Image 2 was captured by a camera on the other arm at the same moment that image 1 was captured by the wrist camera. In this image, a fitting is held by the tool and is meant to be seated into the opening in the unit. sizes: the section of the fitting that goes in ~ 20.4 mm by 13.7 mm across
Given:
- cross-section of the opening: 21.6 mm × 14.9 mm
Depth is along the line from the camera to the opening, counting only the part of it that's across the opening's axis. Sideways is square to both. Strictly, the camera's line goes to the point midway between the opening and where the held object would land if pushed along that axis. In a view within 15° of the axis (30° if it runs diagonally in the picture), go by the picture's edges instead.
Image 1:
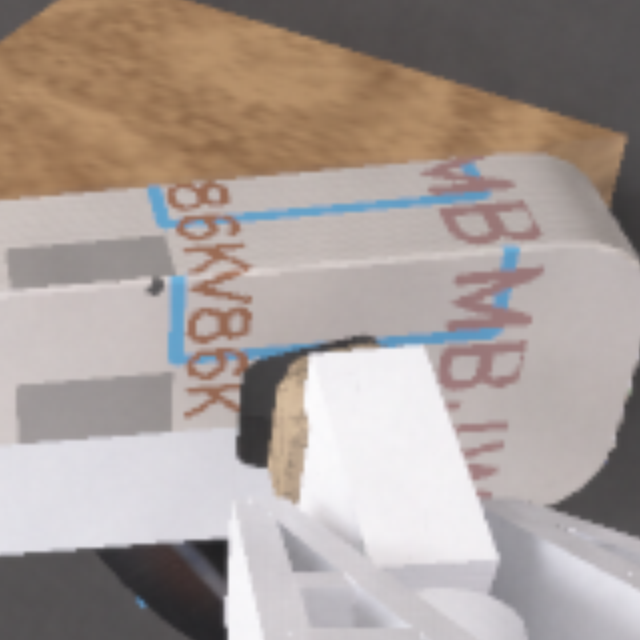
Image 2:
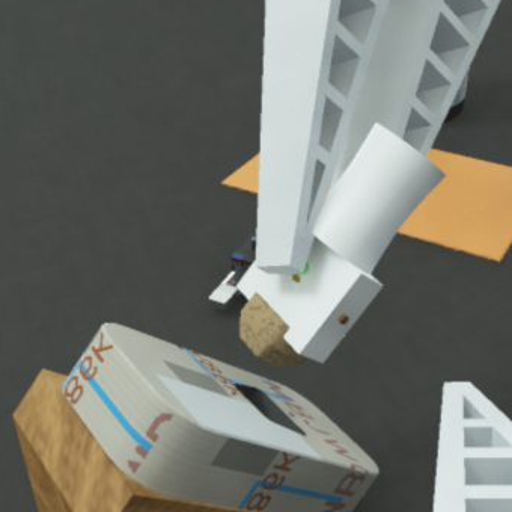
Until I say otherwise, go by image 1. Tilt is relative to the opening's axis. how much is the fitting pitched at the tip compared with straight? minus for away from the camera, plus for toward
+4°
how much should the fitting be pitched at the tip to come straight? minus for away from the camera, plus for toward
-4°
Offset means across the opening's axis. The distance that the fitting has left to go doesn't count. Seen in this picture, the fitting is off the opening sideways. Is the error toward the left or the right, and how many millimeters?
Toward the right, 3.3 mm
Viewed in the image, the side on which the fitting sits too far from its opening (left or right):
Right
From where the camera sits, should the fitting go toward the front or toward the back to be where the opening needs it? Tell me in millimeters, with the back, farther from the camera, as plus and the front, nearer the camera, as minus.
+11.9 mm
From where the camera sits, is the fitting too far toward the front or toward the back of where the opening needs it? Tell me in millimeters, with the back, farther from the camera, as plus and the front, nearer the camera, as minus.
-11.9 mm
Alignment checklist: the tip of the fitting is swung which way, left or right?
right
